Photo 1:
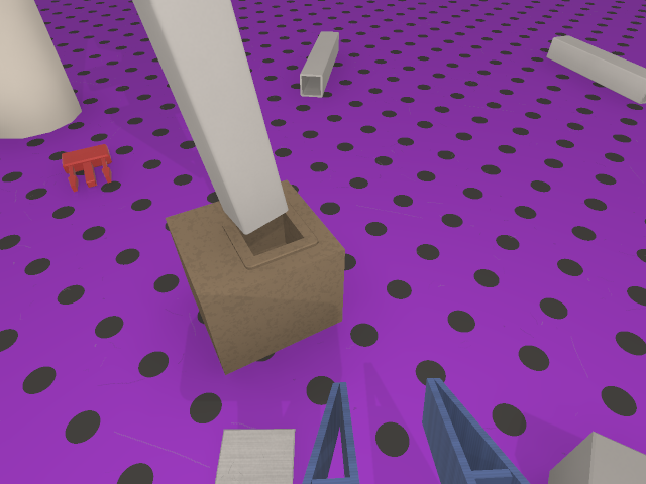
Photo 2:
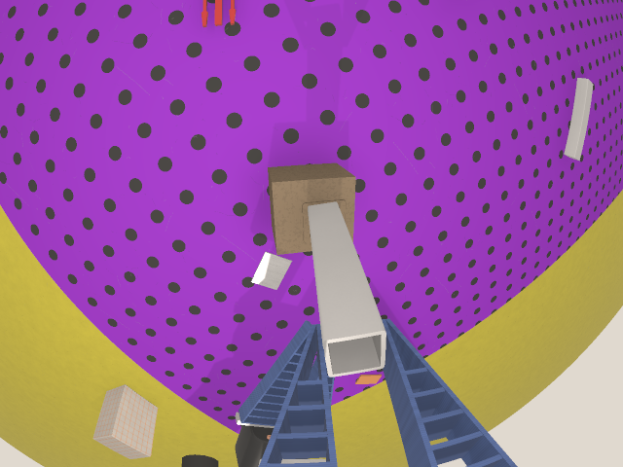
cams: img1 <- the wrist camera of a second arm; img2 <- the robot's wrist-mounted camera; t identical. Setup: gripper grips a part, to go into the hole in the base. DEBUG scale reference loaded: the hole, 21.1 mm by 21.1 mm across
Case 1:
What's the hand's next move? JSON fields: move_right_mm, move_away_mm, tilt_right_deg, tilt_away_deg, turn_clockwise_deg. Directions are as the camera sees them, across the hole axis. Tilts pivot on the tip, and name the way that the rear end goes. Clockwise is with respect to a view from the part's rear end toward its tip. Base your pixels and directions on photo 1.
{"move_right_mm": 4.1, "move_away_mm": -5.7, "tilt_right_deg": 8, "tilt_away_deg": 3, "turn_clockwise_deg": 7}
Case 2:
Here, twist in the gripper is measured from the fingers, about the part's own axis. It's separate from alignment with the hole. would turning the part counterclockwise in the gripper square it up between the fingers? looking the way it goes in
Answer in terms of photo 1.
no
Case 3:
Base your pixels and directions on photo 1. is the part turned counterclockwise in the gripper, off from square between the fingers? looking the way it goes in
yes
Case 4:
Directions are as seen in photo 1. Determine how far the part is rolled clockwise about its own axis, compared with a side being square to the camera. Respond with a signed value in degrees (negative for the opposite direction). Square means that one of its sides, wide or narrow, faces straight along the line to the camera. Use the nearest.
-17
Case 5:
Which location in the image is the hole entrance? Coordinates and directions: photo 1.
(268, 230)
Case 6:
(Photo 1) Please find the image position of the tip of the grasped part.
(255, 209)
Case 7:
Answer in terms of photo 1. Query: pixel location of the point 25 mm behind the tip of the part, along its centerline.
(237, 158)
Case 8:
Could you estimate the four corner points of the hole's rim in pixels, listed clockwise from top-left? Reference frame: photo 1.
(235, 224), (282, 208), (304, 237), (254, 256)
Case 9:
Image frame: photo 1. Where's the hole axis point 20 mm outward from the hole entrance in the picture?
(263, 190)
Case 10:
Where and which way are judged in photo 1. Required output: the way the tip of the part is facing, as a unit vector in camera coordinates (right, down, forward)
[0.14, 0.67, 0.73]
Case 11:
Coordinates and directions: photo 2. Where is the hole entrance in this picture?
(324, 222)
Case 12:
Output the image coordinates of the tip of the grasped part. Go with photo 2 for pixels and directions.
(324, 217)
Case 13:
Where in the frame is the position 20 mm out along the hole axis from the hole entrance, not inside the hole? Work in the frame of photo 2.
(332, 234)
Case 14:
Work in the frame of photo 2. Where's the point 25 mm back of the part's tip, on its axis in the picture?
(328, 234)
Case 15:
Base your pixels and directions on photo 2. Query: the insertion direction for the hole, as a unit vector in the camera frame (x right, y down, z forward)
[-0.19, -0.40, 0.89]
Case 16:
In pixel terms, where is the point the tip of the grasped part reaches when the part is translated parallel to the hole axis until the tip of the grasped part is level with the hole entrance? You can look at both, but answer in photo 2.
(321, 213)
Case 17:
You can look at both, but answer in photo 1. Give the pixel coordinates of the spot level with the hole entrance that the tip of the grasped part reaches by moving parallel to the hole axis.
(257, 223)
